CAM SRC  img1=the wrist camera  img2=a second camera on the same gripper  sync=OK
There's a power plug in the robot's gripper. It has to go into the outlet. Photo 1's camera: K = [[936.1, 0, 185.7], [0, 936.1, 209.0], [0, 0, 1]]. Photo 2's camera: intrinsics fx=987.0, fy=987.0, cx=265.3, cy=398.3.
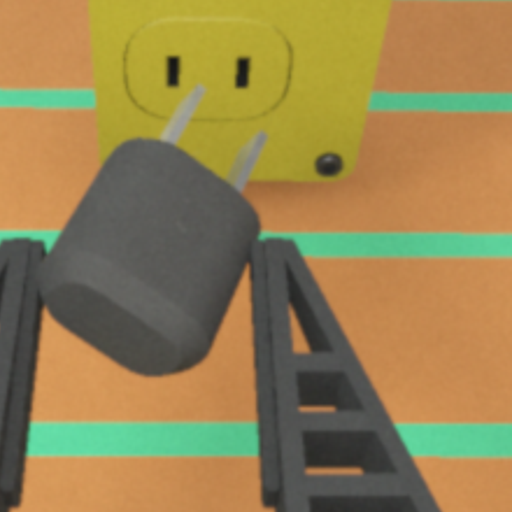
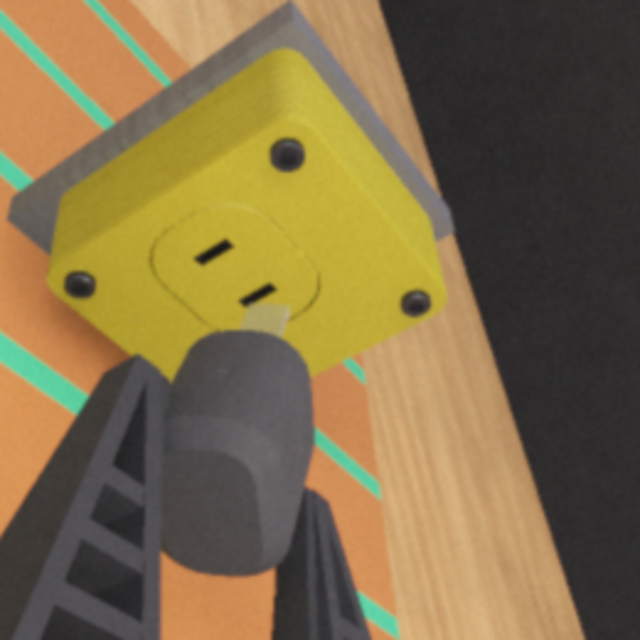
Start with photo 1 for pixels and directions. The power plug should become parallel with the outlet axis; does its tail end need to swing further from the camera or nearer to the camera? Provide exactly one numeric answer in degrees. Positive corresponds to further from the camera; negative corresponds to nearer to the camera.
1

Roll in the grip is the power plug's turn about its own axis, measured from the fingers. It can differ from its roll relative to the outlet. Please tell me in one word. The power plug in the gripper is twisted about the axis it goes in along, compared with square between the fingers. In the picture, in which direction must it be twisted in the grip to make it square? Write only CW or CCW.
CCW

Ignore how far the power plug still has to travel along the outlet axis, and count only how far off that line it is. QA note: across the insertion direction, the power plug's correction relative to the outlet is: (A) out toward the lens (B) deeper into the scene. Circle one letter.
B

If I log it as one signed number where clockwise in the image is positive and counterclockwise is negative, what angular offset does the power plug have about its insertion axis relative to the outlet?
30°

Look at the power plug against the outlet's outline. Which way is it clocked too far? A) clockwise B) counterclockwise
A

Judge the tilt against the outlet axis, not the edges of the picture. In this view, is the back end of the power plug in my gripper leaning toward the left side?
Yes

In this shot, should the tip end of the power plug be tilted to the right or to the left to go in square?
It should be tilted to the left.
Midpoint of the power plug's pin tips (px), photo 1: (224, 118)
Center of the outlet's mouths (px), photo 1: (207, 72)
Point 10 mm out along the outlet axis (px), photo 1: (208, 109)
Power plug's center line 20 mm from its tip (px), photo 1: (180, 202)
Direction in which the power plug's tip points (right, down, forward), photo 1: [0.36, -0.69, 0.62]
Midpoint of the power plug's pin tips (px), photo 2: (273, 342)
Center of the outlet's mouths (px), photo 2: (236, 274)
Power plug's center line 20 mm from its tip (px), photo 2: (249, 407)
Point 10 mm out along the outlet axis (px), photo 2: (236, 314)
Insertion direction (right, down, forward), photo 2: [-0.03, -0.76, 0.65]
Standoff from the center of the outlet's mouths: 18 mm
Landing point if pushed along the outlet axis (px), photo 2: (270, 267)
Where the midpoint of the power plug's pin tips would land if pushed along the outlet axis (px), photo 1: (221, 47)
